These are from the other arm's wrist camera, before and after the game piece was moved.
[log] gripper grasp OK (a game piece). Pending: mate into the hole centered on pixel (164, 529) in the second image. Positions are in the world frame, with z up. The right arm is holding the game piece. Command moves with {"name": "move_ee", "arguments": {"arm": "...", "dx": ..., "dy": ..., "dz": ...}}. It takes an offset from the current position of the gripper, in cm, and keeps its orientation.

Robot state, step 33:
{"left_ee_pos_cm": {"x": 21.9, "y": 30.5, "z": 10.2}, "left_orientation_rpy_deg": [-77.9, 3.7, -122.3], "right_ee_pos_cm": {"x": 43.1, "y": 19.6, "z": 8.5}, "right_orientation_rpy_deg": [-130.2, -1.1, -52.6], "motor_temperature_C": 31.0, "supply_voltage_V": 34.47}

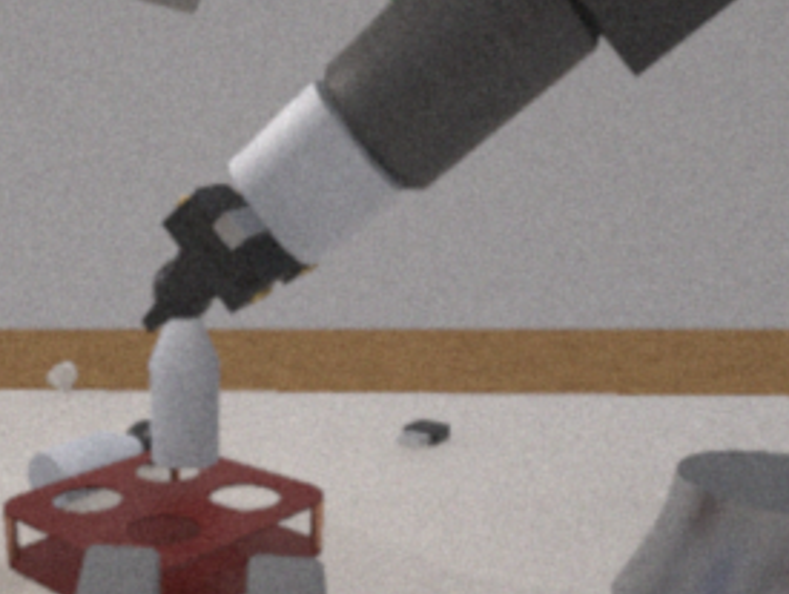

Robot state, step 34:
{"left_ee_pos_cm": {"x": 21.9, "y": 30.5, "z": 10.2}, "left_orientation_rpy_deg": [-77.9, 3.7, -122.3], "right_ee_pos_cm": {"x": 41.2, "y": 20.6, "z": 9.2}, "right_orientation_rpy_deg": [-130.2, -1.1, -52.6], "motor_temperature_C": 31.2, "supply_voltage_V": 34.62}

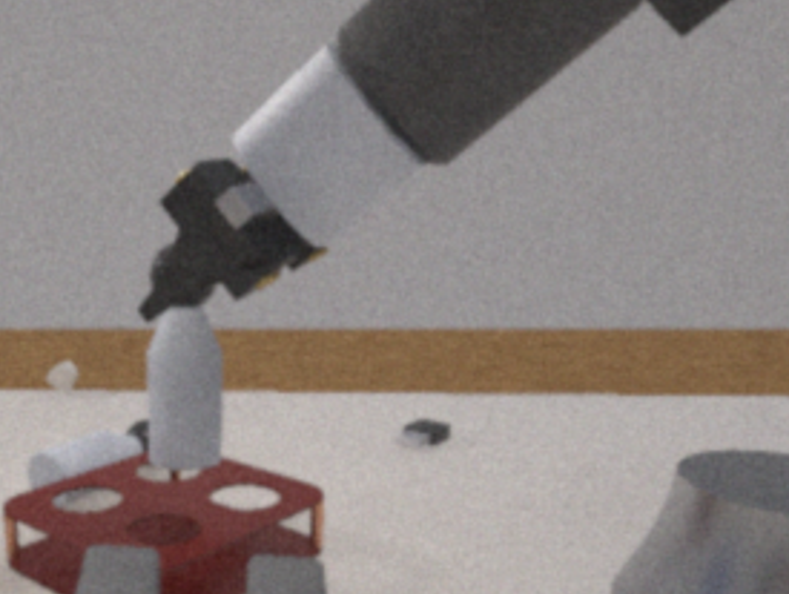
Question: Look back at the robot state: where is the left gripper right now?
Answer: {"x": 21.9, "y": 30.5, "z": 10.2}
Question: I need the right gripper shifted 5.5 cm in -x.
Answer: {"name": "move_ee", "arguments": {"arm": "right", "dx": -5.5, "dy": 0.0, "dz": 0.0}}
